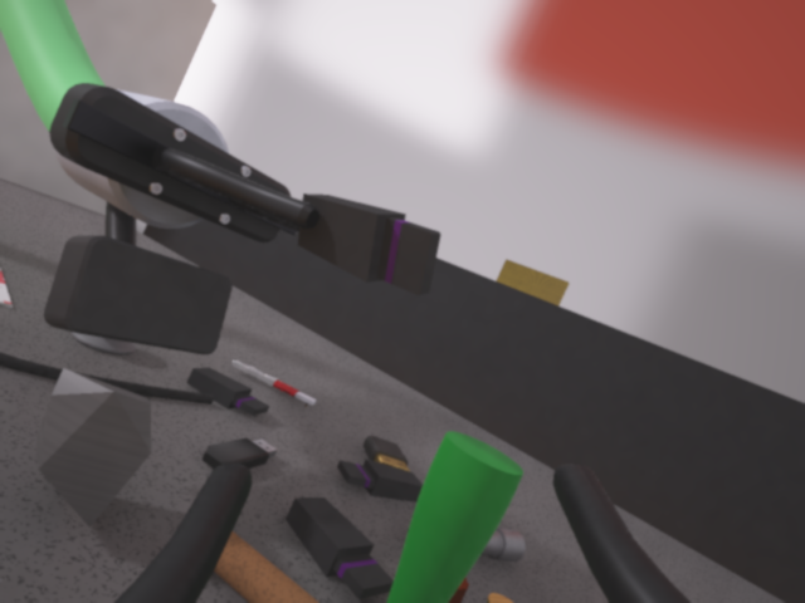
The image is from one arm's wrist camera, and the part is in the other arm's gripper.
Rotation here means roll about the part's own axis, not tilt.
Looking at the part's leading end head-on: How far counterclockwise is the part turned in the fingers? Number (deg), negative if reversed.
22
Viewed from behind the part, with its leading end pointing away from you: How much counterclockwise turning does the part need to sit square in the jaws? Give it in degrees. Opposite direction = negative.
22
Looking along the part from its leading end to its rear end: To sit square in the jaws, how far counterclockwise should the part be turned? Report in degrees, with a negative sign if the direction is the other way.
-22
